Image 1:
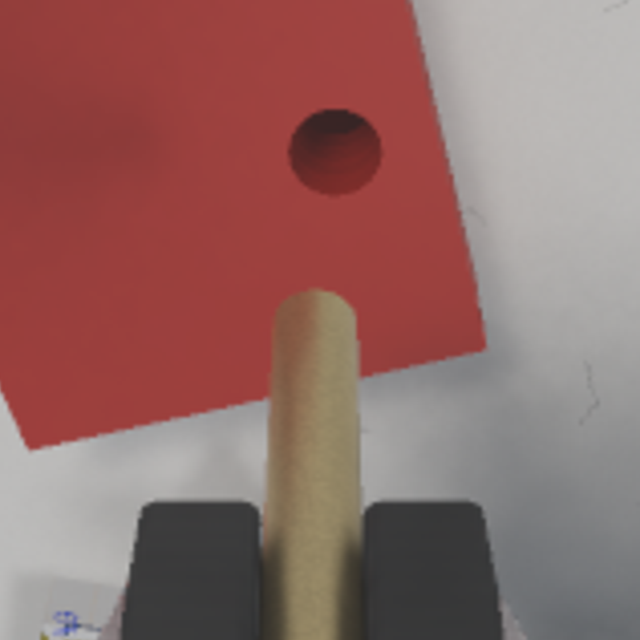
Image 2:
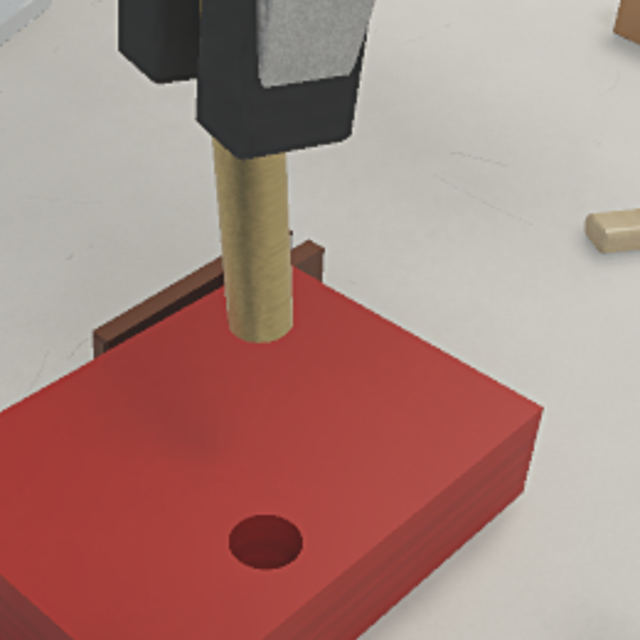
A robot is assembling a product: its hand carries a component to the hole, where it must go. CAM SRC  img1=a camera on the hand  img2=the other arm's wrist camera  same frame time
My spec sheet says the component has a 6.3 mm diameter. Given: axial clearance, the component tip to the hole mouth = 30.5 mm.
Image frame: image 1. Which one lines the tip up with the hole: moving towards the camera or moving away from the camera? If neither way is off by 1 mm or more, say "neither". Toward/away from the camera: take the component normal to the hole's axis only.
neither

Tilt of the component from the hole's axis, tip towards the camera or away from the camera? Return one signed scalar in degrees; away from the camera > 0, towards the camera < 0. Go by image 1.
-4.7

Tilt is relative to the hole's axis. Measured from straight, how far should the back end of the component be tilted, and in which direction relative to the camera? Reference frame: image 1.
4.7°, toward the camera

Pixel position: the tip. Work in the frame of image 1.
(314, 325)

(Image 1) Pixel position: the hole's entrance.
(335, 152)

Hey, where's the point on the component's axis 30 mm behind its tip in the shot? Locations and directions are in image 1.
(312, 614)

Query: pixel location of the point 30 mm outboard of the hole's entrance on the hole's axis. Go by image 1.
(335, 317)

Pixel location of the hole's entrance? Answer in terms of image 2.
(265, 541)

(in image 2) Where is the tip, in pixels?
(260, 321)

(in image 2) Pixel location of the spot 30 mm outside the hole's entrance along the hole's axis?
(272, 332)

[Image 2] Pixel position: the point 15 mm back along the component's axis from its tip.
(252, 190)

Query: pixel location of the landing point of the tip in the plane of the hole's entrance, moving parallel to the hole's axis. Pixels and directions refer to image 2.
(255, 534)

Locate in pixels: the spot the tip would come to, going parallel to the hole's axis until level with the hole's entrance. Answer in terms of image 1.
(318, 156)
